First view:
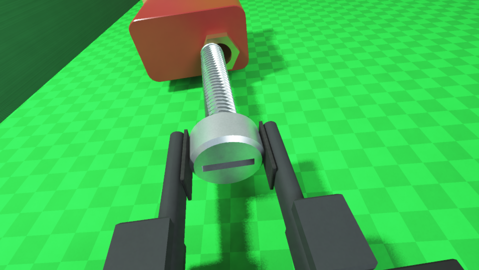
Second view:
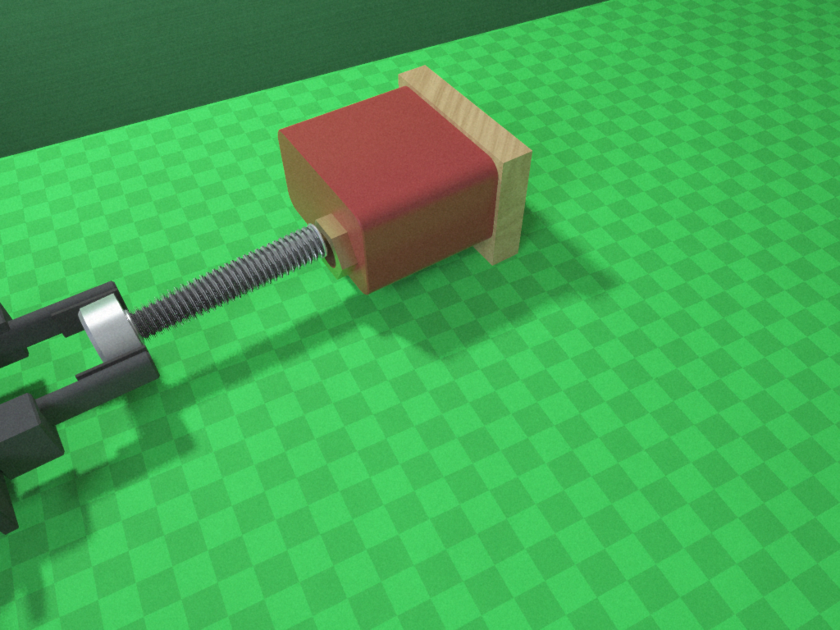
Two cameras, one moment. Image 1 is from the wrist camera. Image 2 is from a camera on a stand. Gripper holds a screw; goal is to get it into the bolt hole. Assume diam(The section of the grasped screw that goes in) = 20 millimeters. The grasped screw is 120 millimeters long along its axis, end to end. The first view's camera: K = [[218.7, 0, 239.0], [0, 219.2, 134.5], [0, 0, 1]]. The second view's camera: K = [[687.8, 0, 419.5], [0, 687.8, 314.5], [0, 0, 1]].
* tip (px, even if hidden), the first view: (211, 53)
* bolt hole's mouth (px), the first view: (220, 54)
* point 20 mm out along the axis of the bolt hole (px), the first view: (221, 65)
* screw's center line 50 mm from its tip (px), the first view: (216, 85)
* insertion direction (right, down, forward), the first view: [-0.13, -0.69, 0.71]
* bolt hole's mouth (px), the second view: (326, 250)
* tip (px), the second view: (318, 239)
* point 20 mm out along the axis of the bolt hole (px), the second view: (292, 265)
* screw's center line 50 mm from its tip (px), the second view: (232, 281)
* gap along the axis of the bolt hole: 0.6 mm
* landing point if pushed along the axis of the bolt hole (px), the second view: (319, 239)
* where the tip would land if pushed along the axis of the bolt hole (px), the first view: (211, 53)

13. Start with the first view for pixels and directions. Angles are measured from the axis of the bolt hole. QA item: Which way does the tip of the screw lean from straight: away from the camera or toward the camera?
The tip leans 2° toward the camera.

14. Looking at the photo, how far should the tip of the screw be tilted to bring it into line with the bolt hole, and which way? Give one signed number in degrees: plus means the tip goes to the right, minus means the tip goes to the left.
2°

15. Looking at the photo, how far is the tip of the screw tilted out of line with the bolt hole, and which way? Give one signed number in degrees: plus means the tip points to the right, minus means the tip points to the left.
-2°

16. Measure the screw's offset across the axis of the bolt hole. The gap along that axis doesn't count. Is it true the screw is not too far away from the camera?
Yes

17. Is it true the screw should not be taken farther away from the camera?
No

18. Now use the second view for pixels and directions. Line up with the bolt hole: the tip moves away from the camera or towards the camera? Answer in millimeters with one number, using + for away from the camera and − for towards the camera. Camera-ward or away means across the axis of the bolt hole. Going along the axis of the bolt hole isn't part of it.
-3.2
